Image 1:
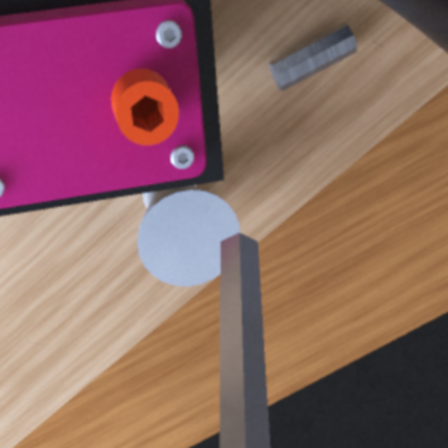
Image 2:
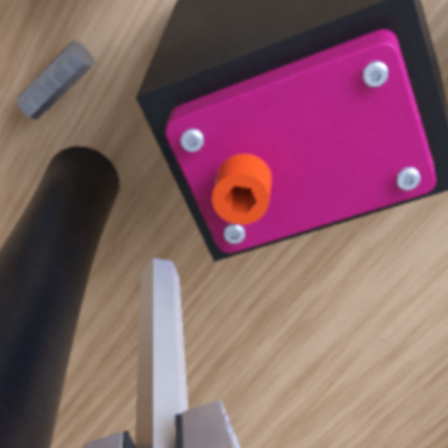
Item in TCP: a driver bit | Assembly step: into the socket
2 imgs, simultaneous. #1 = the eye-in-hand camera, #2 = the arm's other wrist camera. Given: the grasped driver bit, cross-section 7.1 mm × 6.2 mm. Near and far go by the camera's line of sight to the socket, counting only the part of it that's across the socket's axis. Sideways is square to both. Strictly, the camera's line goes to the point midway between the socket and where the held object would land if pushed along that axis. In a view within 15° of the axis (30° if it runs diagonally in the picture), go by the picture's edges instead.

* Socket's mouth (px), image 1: (147, 114)
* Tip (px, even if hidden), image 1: (238, 249)
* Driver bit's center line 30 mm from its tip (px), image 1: (242, 377)
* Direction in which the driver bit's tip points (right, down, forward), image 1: [0.00, -0.70, 0.71]
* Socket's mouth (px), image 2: (240, 199)
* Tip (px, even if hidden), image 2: (159, 274)
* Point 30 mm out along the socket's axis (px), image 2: (227, 275)
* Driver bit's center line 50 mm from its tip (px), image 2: (162, 414)
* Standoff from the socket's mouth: 41.0 mm
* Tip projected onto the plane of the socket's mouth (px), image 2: (188, 169)
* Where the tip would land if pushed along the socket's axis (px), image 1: (192, 159)

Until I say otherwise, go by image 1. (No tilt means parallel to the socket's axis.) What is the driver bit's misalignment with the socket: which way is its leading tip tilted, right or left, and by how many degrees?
Right, 15 degrees

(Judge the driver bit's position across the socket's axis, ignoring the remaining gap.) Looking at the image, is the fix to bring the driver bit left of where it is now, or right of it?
The fix is to bring it left.

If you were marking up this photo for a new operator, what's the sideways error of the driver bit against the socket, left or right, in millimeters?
Right, 4.0 mm

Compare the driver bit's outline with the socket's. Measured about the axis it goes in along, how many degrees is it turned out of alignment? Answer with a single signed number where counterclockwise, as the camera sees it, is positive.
-3 degrees

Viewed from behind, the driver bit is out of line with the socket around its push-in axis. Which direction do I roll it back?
Counterclockwise

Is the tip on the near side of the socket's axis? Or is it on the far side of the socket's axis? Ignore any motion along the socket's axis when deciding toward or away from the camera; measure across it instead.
Far side

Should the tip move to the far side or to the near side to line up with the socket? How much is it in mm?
Near side, 12.6 mm

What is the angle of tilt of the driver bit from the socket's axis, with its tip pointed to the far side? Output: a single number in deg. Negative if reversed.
-2

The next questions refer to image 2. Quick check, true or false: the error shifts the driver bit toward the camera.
True

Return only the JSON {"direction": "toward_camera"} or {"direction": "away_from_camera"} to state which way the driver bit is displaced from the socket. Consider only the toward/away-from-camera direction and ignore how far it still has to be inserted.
{"direction": "toward_camera"}
